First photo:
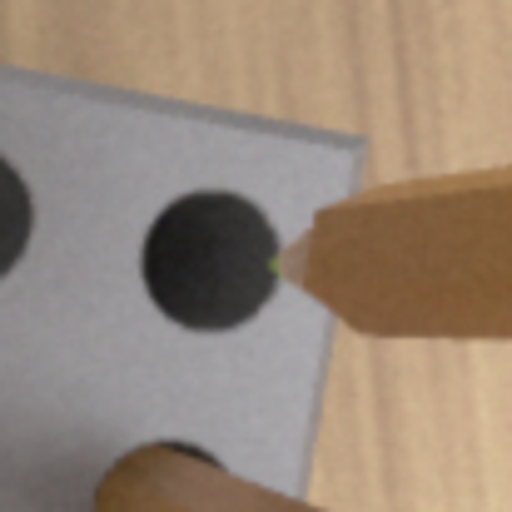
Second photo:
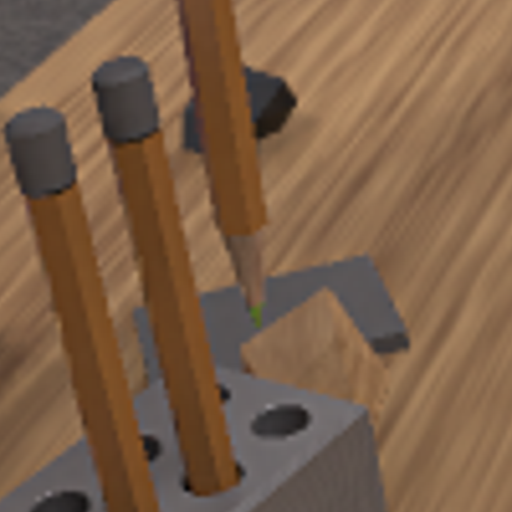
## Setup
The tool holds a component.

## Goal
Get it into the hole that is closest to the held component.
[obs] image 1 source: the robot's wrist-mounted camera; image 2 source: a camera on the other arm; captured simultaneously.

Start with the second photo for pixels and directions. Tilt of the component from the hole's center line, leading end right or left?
Left
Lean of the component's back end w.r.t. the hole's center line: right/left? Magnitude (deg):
Right, 1.8 degrees
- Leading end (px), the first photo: (277, 265)
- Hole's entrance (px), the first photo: (212, 261)
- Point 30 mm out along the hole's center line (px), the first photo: (339, 268)
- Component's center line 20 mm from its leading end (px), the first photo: (381, 259)
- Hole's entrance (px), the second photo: (280, 420)
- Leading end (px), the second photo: (258, 327)
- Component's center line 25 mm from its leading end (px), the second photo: (235, 187)
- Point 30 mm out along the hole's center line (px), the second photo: (247, 262)
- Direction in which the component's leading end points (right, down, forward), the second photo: [0.14, 0.88, 0.46]
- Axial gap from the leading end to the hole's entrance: 0.018 m
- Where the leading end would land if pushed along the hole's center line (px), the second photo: (278, 420)
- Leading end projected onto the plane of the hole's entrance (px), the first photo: (206, 261)
